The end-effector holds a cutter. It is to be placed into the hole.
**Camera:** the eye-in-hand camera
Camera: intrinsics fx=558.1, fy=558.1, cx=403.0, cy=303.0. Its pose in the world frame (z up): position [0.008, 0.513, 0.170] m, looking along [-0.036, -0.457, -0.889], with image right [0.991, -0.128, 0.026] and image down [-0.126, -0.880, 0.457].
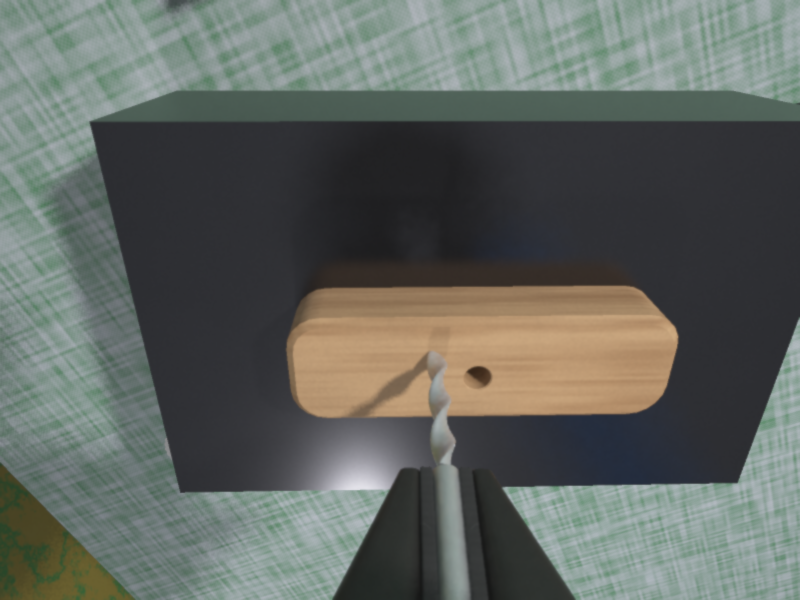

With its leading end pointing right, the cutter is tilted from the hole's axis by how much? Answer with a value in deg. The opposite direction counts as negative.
+3
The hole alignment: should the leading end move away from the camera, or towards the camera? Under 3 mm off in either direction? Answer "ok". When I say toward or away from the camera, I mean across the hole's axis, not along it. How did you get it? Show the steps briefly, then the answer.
Leading end at (436, 357), hole at (477, 378)
Gap along the axis ≈ 0.2 mm
Pushed straight in, it lands at (436, 356)
Its miss has a component of 28.9 px towards the camera
Scale that way ≈ 3.82 px/mm
Offset = 28.9 / 3.82 = 7.6 mm
So: Away
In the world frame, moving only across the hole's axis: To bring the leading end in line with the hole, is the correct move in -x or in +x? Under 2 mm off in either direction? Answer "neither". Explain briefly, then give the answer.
Move right ≈ 7.8 mm, along [1.00, 0.08, 0.00]
Move away from the camera ≈ 7.6 mm, along [0.08, -1.00, 0.00]
x: 7.8 × 1.0 + 7.6 × 0.08 = 8.4 mm
So: +x
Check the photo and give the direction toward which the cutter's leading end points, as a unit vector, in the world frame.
[0.04, 0.05, -1.00]
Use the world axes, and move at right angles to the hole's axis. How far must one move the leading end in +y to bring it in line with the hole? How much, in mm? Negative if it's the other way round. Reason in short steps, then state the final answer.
Move right ≈ 7.8 mm, along [1.00, 0.08, 0.00]
Move away from the camera ≈ 7.6 mm, along [0.08, -1.00, 0.00]
y: 7.8 × 0.08 + 7.6 × -1.0 = -7.0 mm
So: -7.0
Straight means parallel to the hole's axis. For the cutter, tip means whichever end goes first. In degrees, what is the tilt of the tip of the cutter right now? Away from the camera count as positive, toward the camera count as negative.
-3°
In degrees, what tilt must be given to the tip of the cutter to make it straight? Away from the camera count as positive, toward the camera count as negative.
+3°
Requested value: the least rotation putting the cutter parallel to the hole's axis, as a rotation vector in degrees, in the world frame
[-3, 2, 0]
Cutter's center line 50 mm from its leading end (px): (452, 571)
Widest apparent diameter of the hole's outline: 28 px
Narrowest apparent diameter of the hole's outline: 22 px
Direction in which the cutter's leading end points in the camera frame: [0.01, -0.51, 0.86]
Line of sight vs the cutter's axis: 36°
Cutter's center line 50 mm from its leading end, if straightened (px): (465, 557)
